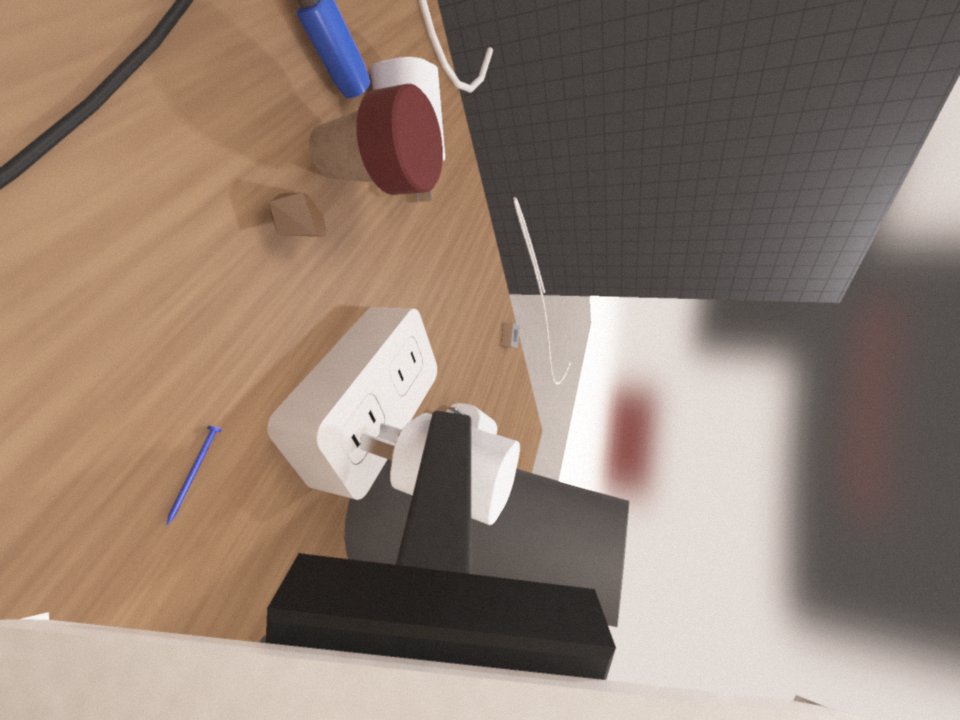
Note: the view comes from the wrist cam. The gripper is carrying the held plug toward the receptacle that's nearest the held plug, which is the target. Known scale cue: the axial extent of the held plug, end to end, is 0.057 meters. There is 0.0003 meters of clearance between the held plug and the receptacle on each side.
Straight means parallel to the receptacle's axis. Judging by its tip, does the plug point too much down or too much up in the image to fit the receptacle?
up
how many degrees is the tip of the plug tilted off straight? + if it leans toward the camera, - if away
+5°
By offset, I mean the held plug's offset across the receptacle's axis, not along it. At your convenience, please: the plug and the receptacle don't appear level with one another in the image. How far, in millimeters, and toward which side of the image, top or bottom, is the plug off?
Toward the bottom, 2 mm
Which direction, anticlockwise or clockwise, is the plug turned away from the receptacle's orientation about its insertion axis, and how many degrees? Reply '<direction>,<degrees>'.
clockwise,31
